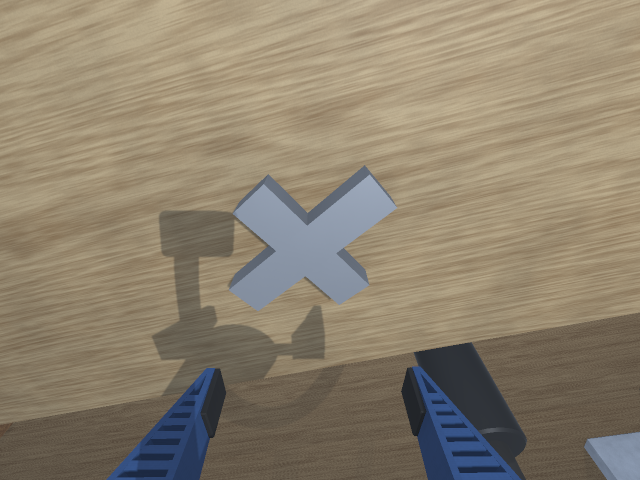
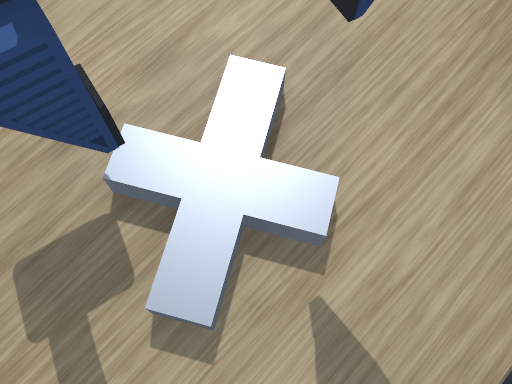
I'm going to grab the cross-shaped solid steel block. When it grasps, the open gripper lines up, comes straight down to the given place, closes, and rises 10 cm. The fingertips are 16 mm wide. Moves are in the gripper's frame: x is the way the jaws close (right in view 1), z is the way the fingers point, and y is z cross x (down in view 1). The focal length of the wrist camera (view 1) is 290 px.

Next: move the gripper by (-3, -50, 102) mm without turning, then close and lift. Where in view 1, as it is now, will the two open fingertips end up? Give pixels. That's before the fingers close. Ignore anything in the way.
(250, 181) and (369, 182)

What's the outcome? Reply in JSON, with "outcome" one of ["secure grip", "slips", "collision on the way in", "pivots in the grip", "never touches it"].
{"outcome": "collision on the way in"}
